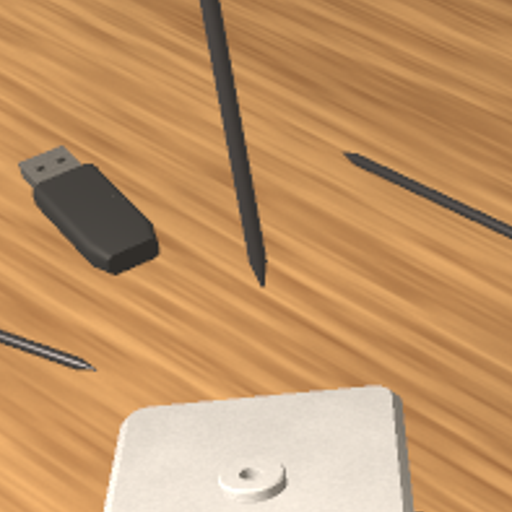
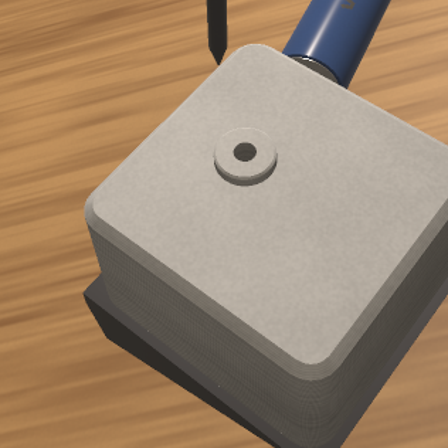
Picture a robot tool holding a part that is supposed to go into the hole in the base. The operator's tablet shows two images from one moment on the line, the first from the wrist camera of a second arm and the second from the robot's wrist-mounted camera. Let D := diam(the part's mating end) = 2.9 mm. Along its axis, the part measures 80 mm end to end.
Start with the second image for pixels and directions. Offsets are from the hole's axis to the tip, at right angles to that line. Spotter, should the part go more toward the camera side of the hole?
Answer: No
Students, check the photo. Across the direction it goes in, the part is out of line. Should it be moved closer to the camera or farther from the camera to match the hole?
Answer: Farther
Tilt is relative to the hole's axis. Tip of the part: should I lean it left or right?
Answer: Right.
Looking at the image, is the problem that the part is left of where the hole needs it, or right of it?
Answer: It's left of it.
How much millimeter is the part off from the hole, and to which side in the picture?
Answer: 3.1 mm to the left
